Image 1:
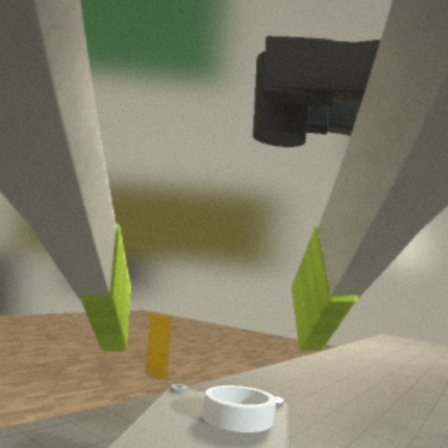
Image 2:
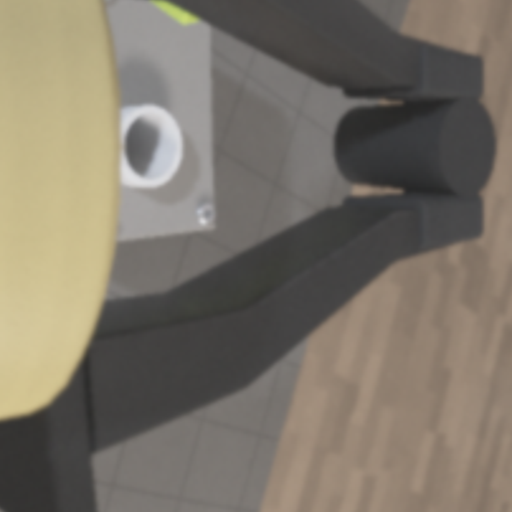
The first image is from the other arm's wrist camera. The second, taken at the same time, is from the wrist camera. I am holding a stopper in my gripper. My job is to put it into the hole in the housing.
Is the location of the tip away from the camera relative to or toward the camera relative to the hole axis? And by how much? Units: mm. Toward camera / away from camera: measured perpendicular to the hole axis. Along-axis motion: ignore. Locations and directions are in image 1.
0 mm
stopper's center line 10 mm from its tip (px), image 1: (281, 111)
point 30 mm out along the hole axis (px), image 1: (250, 305)
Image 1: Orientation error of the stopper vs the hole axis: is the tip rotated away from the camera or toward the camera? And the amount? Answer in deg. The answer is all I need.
0°
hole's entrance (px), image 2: (150, 146)
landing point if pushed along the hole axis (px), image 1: (254, 397)
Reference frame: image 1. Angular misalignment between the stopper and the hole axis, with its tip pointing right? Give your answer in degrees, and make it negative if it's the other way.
-2
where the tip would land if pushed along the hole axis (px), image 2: (138, 146)
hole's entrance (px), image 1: (240, 395)
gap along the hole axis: 84 mm
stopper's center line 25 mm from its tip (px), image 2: (454, 147)
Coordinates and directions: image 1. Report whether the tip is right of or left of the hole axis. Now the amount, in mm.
right, 5 mm
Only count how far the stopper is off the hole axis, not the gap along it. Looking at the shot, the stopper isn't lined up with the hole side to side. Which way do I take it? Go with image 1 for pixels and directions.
Left
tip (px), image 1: (278, 139)
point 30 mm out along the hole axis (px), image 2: (215, 146)
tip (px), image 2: (360, 145)
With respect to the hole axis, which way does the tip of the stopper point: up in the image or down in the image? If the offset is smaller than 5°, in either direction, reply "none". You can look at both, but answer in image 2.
none
